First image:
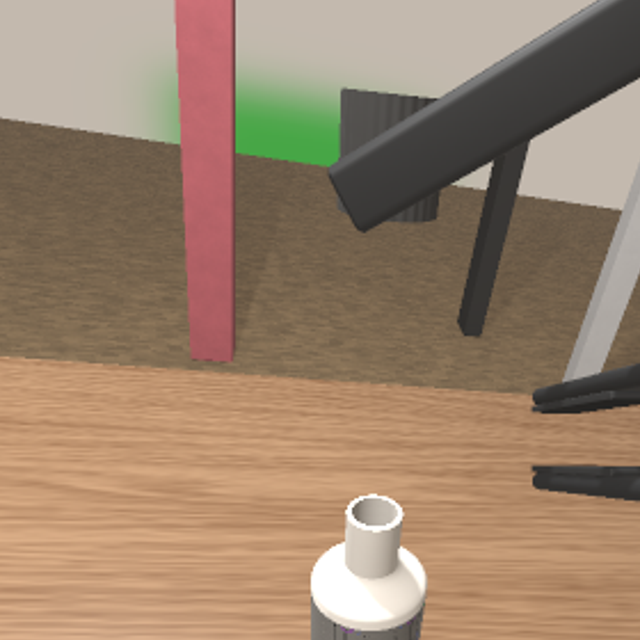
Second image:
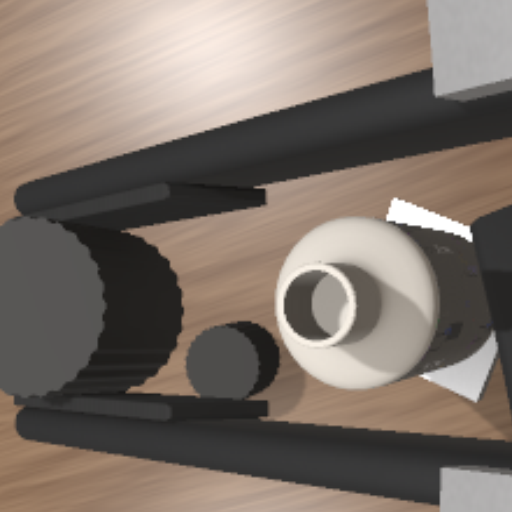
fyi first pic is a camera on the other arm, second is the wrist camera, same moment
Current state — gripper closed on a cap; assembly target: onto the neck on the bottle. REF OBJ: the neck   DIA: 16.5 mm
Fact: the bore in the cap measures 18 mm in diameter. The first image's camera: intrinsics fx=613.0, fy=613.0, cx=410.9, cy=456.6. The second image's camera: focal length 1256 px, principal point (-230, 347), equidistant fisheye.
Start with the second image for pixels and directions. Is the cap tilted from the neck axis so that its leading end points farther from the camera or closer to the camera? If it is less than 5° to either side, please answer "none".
none

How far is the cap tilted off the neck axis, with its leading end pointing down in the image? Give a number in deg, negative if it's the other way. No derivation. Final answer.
2.7

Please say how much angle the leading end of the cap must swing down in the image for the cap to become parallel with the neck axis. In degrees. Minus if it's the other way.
-2.7

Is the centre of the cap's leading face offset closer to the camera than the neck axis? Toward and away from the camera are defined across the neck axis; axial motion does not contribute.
No

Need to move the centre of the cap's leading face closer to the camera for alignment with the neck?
Yes
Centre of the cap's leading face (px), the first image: (387, 212)
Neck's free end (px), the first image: (374, 511)
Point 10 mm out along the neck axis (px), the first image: (377, 483)
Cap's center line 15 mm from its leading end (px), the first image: (393, 135)
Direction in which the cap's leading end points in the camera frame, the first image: [-0.10, 0.86, 0.51]
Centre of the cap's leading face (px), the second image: (111, 311)
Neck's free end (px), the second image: (315, 305)
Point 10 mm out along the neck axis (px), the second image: (299, 306)
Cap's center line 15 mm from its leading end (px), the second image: (56, 308)
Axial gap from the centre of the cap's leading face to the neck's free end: 82.3 mm
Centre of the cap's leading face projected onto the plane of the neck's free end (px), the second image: (304, 302)
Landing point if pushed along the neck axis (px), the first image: (367, 508)
